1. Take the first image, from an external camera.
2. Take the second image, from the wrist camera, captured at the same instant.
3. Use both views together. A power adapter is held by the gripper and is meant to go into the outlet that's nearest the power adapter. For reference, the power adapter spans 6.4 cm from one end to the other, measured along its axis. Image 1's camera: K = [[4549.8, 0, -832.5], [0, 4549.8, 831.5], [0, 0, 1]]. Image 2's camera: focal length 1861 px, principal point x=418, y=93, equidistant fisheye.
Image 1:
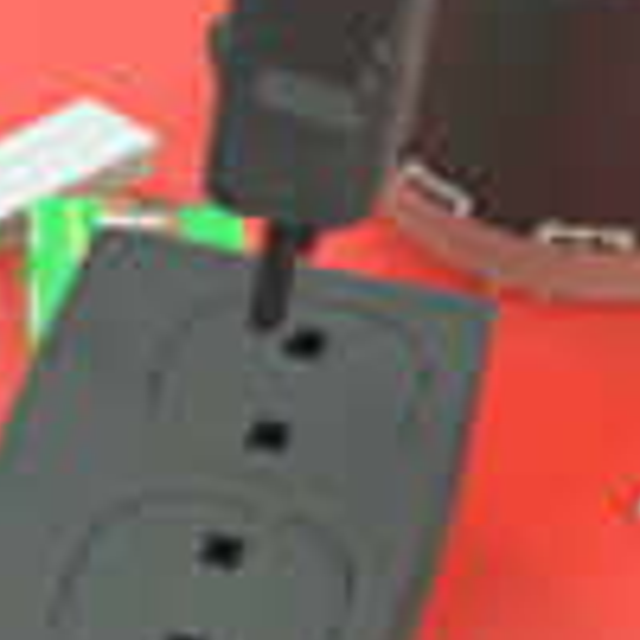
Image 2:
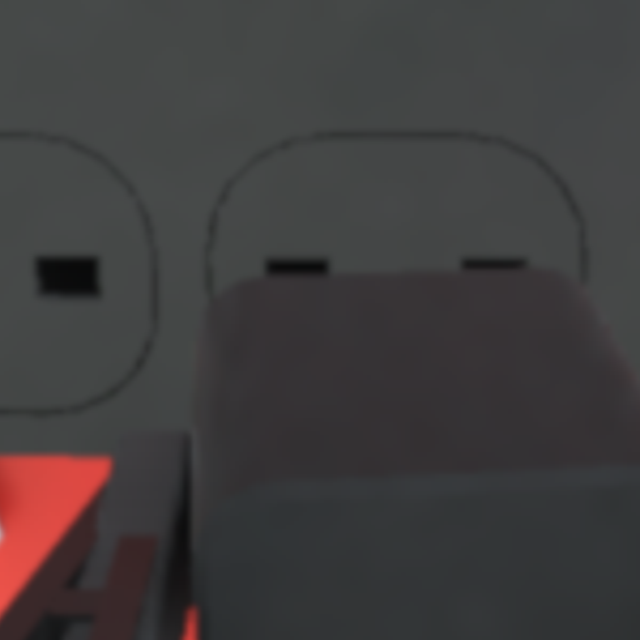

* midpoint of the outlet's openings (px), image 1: x=288, y=387
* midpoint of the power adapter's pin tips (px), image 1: x=284, y=285
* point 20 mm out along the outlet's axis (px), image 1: x=307, y=263
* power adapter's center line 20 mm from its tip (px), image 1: x=307, y=148
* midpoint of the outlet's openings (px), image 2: x=396, y=280
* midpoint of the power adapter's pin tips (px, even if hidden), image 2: x=382, y=312
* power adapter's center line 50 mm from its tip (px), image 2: x=438, y=530
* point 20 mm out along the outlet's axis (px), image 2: x=394, y=345
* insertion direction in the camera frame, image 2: [0.00, -0.24, 0.97]
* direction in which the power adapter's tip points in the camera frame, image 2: [-0.11, -0.23, 0.97]
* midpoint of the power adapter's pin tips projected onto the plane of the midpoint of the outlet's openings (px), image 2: x=385, y=260
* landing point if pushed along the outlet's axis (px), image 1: x=268, y=388
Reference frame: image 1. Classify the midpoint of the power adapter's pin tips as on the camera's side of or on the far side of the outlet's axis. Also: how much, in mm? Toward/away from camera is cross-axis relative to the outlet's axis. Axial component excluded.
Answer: camera's side, 0.9 mm
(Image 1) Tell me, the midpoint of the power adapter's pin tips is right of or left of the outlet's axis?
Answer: left
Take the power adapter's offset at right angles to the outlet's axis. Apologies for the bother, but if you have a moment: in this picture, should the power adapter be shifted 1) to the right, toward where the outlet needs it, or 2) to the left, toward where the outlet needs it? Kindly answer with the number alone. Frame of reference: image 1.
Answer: 1
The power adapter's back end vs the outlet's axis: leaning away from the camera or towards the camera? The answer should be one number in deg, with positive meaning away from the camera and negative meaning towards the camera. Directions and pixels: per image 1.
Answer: 6
